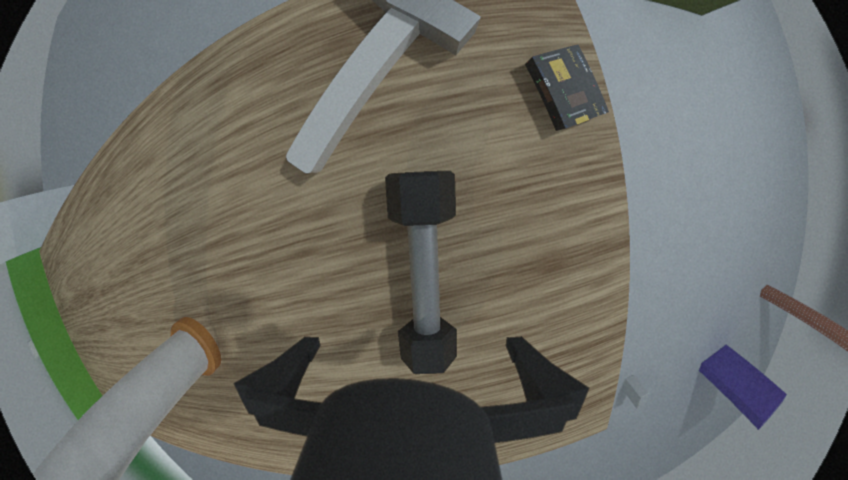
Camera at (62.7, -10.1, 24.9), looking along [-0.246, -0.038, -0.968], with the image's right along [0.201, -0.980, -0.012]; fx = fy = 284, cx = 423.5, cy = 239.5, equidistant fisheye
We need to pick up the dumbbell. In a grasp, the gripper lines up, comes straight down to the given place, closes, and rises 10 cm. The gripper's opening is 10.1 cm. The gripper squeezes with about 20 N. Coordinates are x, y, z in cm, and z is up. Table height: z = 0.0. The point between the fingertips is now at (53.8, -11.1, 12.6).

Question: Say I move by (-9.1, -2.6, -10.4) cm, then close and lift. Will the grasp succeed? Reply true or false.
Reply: false

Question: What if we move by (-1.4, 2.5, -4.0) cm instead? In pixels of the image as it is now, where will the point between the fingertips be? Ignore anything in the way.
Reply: (374, 319)
